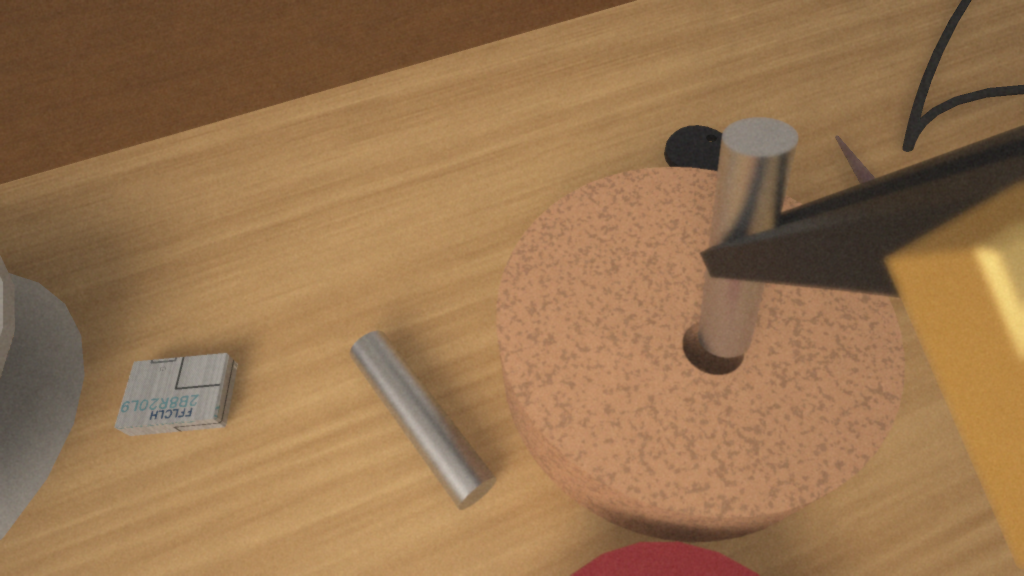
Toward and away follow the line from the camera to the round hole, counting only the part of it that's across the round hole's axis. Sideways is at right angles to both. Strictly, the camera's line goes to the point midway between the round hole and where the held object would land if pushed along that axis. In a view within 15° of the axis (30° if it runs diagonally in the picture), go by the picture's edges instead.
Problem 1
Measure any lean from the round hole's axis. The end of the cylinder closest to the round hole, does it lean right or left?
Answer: It leans right.
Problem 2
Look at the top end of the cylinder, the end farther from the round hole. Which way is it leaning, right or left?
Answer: Left
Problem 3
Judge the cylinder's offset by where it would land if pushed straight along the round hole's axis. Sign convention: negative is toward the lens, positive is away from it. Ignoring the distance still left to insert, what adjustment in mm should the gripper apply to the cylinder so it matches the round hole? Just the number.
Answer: -2
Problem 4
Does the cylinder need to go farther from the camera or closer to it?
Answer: Closer to the camera, by 2 mm.
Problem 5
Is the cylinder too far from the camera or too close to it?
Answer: Too far from the camera, by 2 mm.
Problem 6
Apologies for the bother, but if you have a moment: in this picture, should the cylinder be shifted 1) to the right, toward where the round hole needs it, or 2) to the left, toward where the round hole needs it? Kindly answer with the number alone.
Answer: 2
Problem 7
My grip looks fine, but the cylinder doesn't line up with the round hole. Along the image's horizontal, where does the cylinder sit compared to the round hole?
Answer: To the right of it.
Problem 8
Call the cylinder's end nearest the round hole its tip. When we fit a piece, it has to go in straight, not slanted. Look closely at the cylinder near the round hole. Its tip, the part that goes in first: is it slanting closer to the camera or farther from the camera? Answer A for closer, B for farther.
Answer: A
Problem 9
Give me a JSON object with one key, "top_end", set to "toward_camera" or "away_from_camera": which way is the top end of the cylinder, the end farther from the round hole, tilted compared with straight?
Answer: {"top_end": "away_from_camera"}
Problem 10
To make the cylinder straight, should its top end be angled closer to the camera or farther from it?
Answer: It should be angled closer to the camera.
